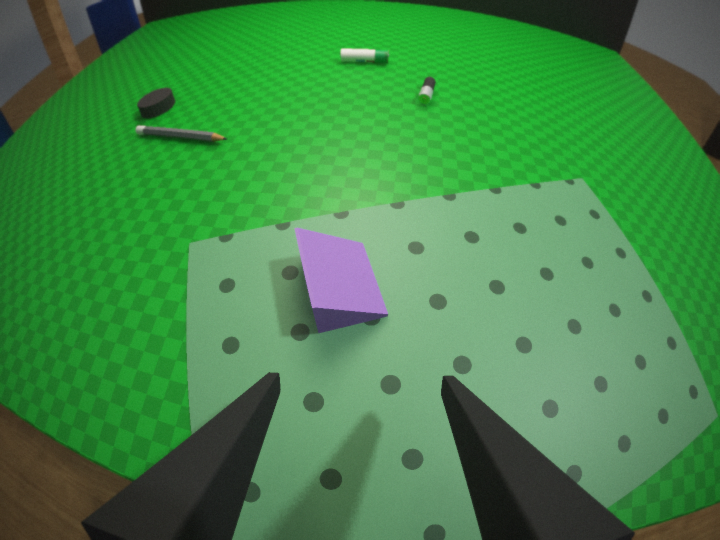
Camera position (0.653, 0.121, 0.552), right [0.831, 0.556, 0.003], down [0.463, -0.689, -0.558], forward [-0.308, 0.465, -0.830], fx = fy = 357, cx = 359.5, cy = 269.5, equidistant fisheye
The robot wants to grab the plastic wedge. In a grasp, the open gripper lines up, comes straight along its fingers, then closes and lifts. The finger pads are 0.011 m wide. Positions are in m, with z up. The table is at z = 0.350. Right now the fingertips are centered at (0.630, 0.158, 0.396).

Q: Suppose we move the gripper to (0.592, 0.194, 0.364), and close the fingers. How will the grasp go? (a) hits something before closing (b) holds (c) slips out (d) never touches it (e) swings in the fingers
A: c

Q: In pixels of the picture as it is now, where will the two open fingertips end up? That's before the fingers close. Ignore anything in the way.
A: (281, 313) and (404, 315)

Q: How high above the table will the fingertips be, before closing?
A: 0.014 m

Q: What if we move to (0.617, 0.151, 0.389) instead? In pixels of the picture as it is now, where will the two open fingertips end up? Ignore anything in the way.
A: (254, 381) and (408, 386)

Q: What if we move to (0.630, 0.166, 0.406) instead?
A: (288, 360) and (455, 362)
